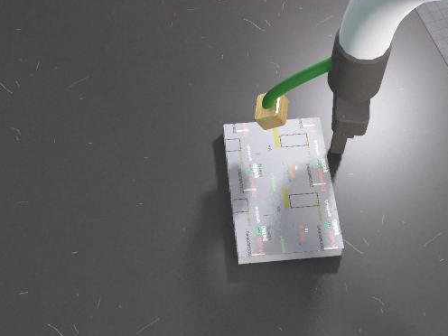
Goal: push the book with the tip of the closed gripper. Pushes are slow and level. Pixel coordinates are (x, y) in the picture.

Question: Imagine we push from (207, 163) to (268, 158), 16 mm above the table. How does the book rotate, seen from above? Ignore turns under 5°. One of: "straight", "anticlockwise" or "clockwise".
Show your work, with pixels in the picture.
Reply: In the picture, it goes mostly right.
The center of mass is at (280, 187).
The push's line passes above the center of mass.
Pushing right, above the center of mass, turns it clockwise.
Answer: clockwise
